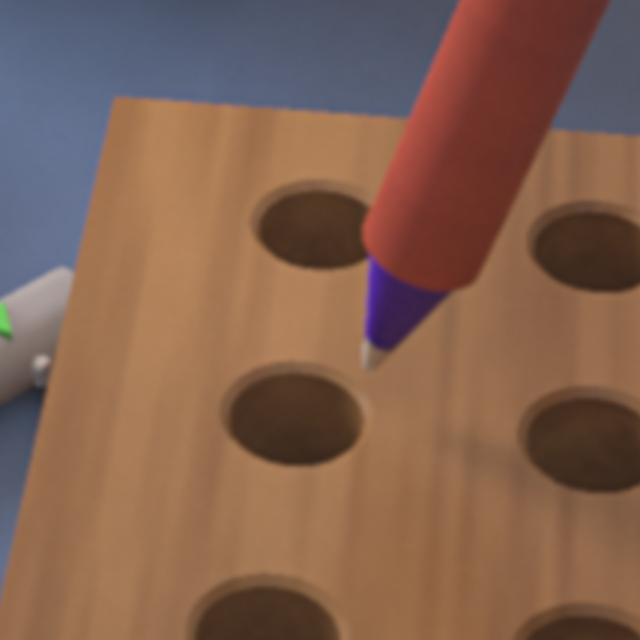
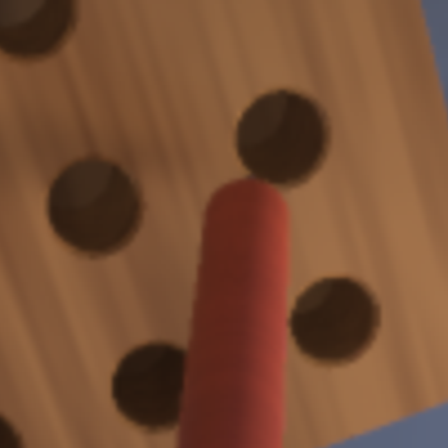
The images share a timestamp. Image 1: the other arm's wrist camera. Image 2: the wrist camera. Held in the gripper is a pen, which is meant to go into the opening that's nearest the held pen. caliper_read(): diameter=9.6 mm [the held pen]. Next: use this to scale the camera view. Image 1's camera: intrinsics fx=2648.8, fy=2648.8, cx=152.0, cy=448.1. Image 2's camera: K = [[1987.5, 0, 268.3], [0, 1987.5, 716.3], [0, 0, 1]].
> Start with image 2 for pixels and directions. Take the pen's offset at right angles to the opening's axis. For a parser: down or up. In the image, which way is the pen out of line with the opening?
down
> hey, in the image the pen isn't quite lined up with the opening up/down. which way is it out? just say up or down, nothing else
down
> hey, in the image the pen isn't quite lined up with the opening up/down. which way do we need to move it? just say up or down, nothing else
up
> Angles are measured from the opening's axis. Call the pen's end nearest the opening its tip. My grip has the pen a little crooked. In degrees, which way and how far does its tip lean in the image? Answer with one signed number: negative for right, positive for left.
-14.1°
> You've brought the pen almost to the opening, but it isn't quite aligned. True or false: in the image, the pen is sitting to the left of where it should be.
True
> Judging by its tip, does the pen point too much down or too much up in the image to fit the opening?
up
